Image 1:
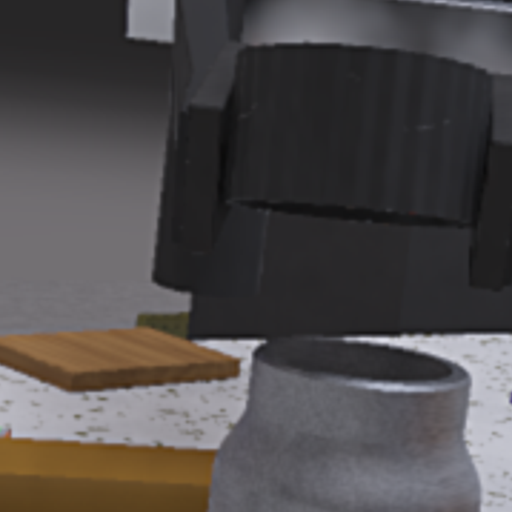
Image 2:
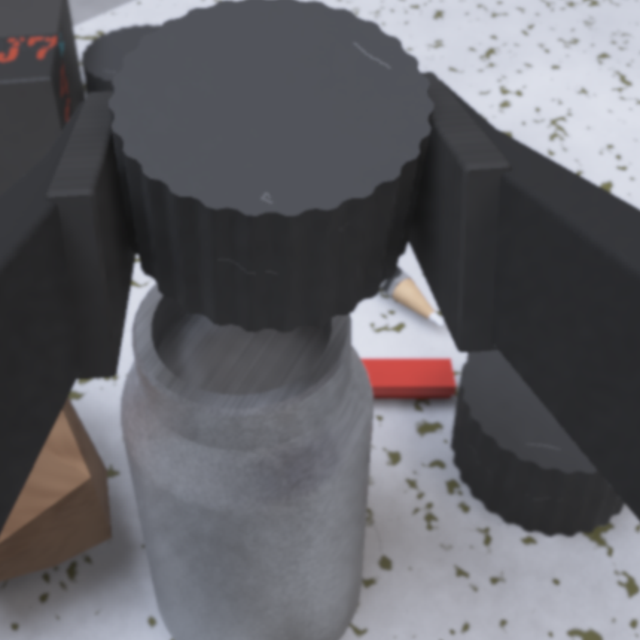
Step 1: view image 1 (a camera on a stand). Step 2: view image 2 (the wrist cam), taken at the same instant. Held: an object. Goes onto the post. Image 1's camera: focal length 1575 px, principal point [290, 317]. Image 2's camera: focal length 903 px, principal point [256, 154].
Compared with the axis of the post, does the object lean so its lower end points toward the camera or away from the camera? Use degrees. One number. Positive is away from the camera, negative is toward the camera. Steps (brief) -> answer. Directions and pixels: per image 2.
If it were straight, the object would be seen about 49° from end-on
It's seen about 40° from end-on
Its top leans 49 - 40 = 9° toward the camera, so its lower end points away from the camera
Answer: 9
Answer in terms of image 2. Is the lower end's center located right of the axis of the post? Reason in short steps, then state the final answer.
Lower end at [268, 212], post at [241, 321]
Gap along the axis ≈ 24.9 mm
Pushed straight on, it lands at [272, 321]
Its miss has a component of 30.8 px right
Scale that way ≈ 5.75 px/mm
Offset = 30.8 / 5.75 = 5.4 mm
Answer: yes
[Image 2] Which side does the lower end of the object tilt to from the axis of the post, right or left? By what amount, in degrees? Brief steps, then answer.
Lower end at [268, 212]
20 mm back along its center line: [270, 120]
If it were straight, that would be at [264, 106]
The difference has a component of 4.6 px right
At about 7.01 px/mm, that's 4.6 / 7.01 = 0.7 mm
Its top leans asin(0.7 / 20) = 2° that way, so its lower end points left
Answer: 2° left
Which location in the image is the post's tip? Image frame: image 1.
[362, 359]
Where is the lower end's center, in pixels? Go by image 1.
[349, 214]
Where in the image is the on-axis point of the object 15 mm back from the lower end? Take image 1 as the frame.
[358, 127]
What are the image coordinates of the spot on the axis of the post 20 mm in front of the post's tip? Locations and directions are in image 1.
[377, 246]
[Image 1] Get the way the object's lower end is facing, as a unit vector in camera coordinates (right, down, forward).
[-0.10, 0.99, 0.01]
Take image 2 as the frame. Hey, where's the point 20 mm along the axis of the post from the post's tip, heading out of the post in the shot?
[235, 235]
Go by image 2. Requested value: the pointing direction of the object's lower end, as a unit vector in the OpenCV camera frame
[0.00, 0.69, 0.72]
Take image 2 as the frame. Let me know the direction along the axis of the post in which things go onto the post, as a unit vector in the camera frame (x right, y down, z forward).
[0.04, 0.80, 0.60]
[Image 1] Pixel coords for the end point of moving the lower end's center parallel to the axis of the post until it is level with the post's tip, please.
[332, 355]
